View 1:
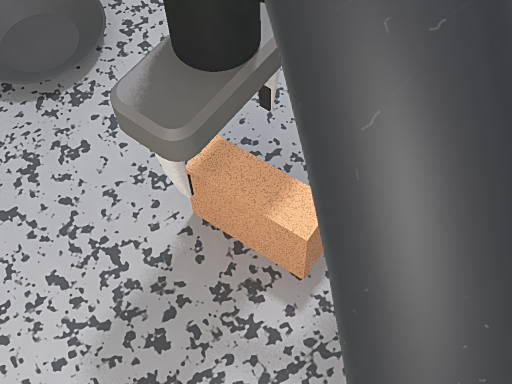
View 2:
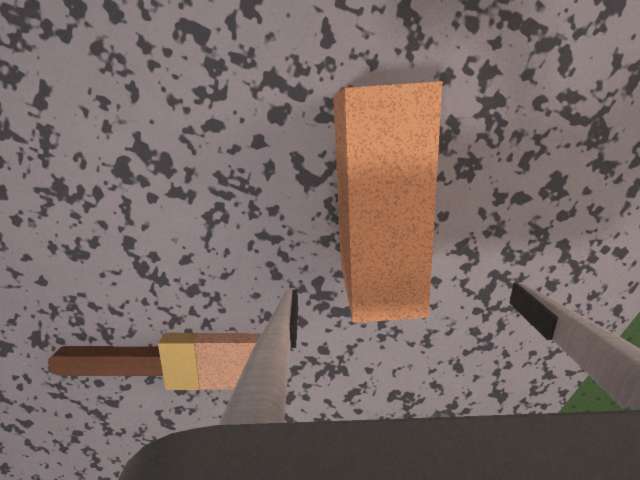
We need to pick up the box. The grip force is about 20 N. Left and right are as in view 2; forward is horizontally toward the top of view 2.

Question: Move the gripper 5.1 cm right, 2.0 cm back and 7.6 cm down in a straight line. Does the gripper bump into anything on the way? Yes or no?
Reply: Yes
